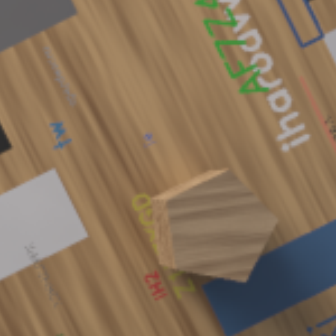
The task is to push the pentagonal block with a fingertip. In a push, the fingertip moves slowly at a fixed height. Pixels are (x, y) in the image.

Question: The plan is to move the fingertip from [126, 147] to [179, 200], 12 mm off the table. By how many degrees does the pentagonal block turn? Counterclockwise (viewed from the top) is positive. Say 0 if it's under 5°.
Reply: 0
